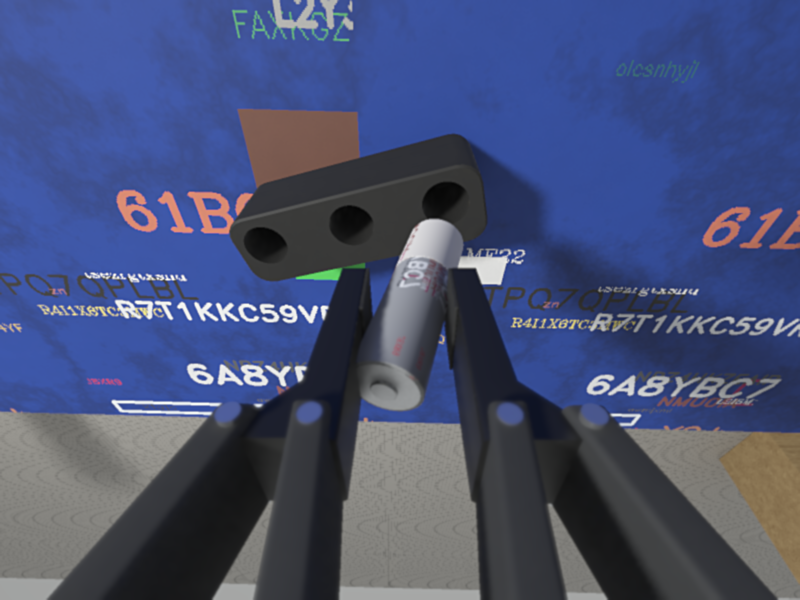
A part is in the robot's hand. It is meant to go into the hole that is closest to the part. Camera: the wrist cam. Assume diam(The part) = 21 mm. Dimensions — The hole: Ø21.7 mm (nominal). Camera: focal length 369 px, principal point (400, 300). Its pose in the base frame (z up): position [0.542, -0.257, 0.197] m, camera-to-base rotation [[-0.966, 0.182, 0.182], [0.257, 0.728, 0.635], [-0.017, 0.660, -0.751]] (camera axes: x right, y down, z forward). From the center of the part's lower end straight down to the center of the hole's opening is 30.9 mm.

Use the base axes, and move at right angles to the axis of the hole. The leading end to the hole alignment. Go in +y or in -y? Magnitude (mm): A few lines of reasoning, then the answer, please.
Move right ≈ 5.9 mm, along [-1.00, 0.07, 0.00]
Move away from the camera ≈ 0.3 mm, along [0.07, 1.00, 0.00]
y: 5.9 × 0.07 + 0.3 × 1.0 = 0.7 mm
Answer: 0.7 mm +y
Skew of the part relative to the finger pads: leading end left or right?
right
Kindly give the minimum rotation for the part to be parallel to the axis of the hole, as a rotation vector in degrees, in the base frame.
[-3, -14, 0]
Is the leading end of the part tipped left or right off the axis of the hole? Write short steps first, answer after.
Leading end at (436, 242)
50 mm back along its center line: (404, 333)
If it were straight, that would be at (446, 335)
The difference has a component of 41.5 px left
At about 3.4 px/mm, that's 41.5 / 3.4 = 12.2 mm
Its rear end leans asin(12.2 / 50) = 14° that way, so its leading end points right
Answer: right
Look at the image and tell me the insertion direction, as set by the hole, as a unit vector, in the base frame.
[0.00, 0.00, -1.00]
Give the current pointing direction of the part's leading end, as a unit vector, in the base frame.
[-0.24, 0.05, -0.97]
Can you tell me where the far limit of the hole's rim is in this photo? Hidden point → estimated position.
(448, 224)
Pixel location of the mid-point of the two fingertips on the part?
(408, 298)
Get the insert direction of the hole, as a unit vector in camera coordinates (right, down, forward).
[0.02, -0.66, 0.75]
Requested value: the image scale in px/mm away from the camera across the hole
2.0
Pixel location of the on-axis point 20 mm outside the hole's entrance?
(449, 226)
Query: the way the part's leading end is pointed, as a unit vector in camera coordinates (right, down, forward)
[0.26, -0.65, 0.72]
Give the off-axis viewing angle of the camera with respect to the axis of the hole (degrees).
27
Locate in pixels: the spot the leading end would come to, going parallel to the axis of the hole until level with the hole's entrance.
(432, 205)
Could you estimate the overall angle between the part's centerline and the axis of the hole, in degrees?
14
